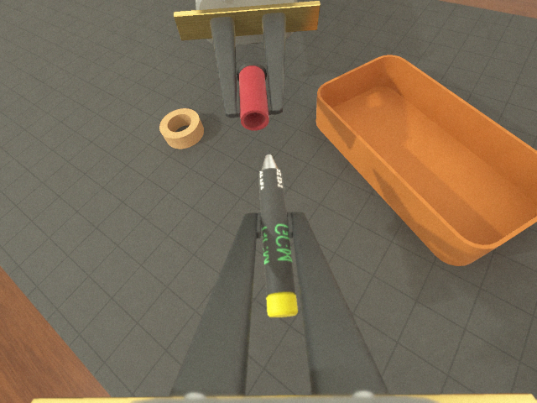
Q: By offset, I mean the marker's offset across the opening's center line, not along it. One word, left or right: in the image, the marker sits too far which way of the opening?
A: right
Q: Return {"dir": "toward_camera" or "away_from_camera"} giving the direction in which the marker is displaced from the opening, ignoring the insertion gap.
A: {"dir": "away_from_camera"}
